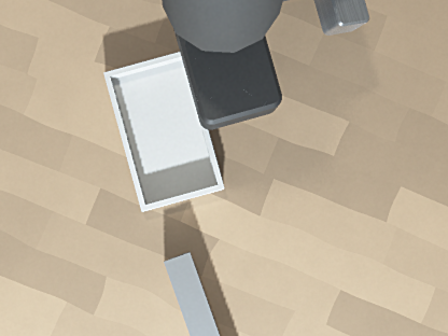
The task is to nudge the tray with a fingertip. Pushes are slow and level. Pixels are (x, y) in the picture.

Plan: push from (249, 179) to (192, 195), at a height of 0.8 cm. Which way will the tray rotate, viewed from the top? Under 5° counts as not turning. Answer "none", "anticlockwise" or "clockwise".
clockwise
